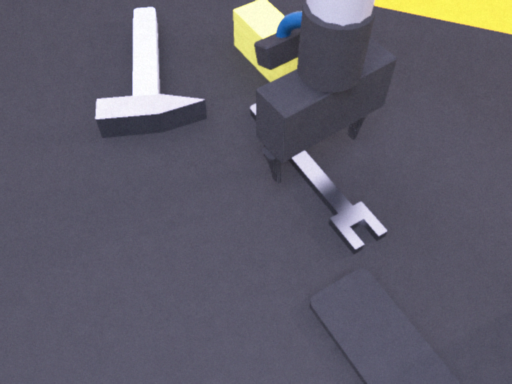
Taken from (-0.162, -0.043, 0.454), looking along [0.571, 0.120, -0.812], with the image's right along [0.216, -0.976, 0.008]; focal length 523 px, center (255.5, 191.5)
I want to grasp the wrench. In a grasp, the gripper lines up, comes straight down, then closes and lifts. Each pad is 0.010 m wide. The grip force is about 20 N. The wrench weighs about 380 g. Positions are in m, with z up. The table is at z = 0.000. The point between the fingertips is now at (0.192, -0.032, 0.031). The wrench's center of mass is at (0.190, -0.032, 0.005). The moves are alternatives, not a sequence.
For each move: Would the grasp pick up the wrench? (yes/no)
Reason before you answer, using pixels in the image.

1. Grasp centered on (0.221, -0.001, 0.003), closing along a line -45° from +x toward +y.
Open fingertips: (253, 167) and (323, 132)
Their height above the table: 0.003 m
Way in: clear.
The fingers overlap it by 0.008 m from their tips.
Width at the pads: 0.017 m
Once gripped, the pads press on it head-on.
Weight: about 380 g
Center of mass: (312, 174), 0.045 m horizontally from the middle of where it's gripped
The pads can hold that.
Answer: yes

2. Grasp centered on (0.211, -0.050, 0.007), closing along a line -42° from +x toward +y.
Open fingertips: (297, 181) and (364, 142)
Their height above the table: 0.007 m
Way in: clear.
The fingers overlap it by 0.003 m from their tips.
Width at the pads: 0.017 m
Once gripped, the pads press on it head-on.
Weight: about 380 g
Center of mass: (312, 174), 0.001 m horizontally from the middle of where it's gripped
The pads can hold that.
Answer: yes

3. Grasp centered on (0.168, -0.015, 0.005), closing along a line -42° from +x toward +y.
Open fingertips: (256, 210) and (328, 167)
Their height above the table: 0.005 m
Way in: clear.
The fingers overlap it by 0.006 m from their tips.
Width at the pads: 0.017 m
Once gripped, the pads press on it head-on.
Weight: about 380 g
Center of mass: (312, 174), 0.001 m horizontally from the middle of where it's gripped
The pads can hold that.
Answer: yes

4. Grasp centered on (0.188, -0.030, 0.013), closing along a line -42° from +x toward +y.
Open fingertips: (274, 192) and (345, 151)
Their height above the table: 0.013 m
Way in: clear.
Between the pads: nothing. They close 0.003 m short of it.
Answer: no

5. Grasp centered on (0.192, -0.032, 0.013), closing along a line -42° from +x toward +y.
Open fingertips: (277, 189) and (347, 148)
Their height above the table: 0.013 m
Way in: clear.
Between the pads: nothing. They close 0.003 m short of it.
Answer: no
